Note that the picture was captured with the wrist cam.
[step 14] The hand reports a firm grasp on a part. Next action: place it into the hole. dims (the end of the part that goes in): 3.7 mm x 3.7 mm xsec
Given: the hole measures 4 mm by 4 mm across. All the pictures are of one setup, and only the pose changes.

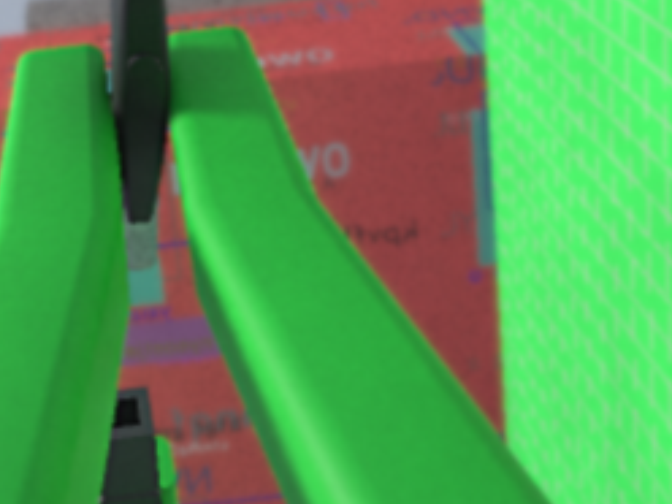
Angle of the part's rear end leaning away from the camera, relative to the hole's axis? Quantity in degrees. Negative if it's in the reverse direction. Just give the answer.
-4

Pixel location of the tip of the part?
(137, 262)

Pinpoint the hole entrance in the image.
(120, 413)

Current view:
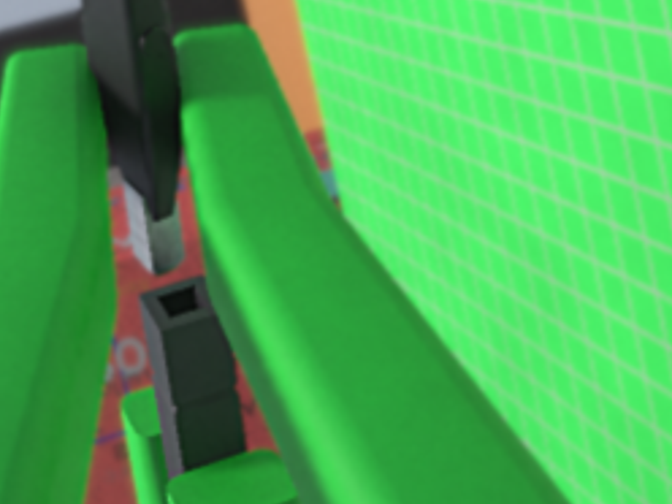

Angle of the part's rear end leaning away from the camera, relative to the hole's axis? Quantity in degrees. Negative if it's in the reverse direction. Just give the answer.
-7

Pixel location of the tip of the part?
(161, 267)

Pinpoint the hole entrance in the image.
(182, 301)

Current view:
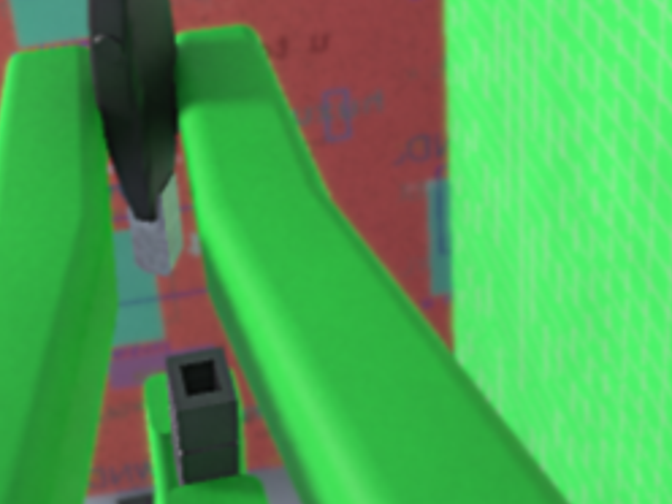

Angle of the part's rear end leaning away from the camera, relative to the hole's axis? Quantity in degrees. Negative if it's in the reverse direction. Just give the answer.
+14

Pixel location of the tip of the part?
(160, 267)

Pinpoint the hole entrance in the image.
(200, 377)
